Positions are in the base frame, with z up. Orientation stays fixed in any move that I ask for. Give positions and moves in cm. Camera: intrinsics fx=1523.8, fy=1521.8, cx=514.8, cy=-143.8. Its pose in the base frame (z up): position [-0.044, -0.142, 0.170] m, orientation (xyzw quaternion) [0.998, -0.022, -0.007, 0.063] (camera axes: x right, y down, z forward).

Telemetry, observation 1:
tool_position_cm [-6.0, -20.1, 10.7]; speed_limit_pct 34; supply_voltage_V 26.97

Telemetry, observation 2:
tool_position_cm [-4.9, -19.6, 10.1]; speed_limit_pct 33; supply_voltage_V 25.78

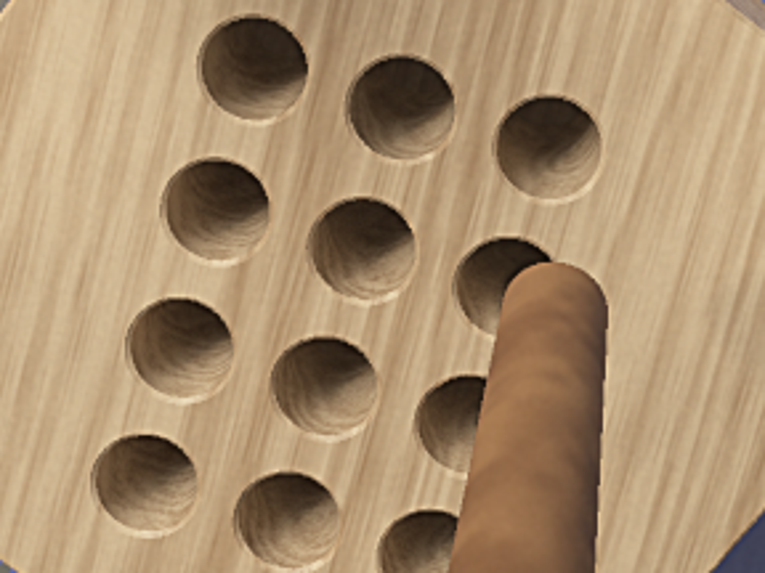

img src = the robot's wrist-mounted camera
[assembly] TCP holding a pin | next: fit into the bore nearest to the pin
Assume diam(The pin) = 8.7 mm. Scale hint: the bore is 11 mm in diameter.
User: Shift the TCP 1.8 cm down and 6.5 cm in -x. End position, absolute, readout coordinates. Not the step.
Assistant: [-11.4, -19.6, 8.3]
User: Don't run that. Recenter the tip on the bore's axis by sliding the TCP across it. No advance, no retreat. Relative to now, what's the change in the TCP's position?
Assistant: [0.0, 0.3, 0.0]
